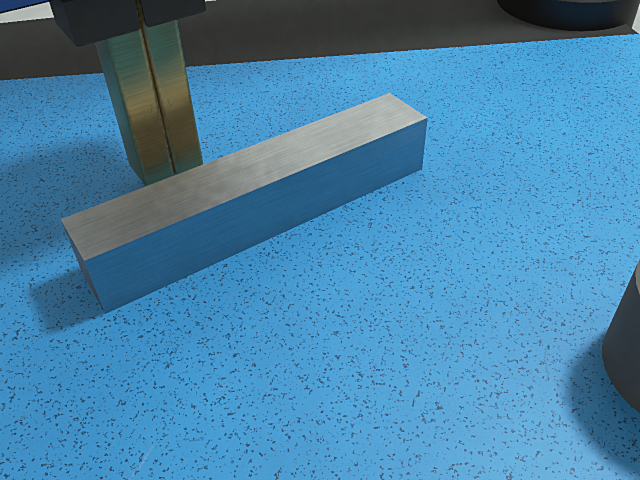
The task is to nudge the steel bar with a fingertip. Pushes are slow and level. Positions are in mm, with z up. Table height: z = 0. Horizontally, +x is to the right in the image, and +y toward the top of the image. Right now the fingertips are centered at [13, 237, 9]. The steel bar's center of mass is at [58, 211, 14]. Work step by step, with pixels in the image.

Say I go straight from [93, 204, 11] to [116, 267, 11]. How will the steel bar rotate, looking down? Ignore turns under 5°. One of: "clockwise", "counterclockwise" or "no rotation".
Center of mass: [263, 191]
Path: [351, 204] to [394, 118]
Looking along the push, its line passes 36 mm right of the center of mass.
Pushing on the right turns it counterclockwise.
Answer: counterclockwise
